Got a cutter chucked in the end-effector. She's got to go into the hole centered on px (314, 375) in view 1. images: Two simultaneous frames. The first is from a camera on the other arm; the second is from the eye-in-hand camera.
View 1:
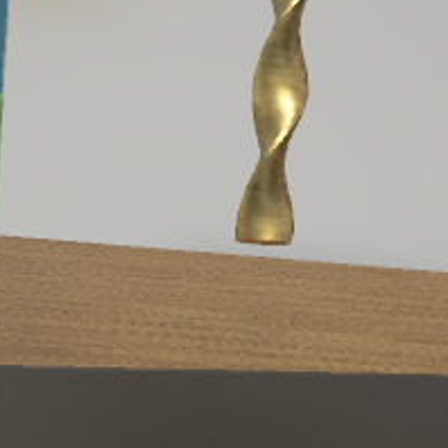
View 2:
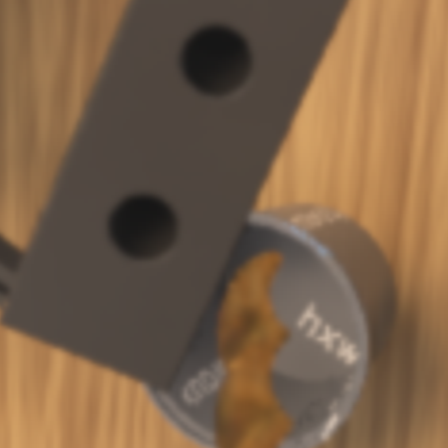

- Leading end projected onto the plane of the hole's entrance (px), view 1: (261, 378)
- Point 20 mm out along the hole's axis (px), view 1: (315, 199)
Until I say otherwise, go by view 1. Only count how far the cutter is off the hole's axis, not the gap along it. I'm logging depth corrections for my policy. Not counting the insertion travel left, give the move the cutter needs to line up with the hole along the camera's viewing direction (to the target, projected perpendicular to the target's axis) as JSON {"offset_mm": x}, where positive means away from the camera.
{"offset_mm": -10.5}
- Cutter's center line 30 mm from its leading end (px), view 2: (254, 416)
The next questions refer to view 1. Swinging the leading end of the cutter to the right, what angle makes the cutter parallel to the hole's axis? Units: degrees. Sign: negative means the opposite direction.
6
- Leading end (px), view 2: (254, 275)
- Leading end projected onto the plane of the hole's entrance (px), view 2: (254, 228)
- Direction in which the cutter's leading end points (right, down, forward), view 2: [0.00, -0.49, 0.87]
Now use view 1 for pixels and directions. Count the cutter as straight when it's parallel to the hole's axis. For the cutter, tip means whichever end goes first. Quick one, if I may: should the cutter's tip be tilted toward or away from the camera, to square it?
Away
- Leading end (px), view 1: (263, 242)
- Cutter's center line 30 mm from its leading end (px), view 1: (289, 12)
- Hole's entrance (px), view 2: (144, 228)
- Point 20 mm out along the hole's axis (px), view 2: (133, 286)
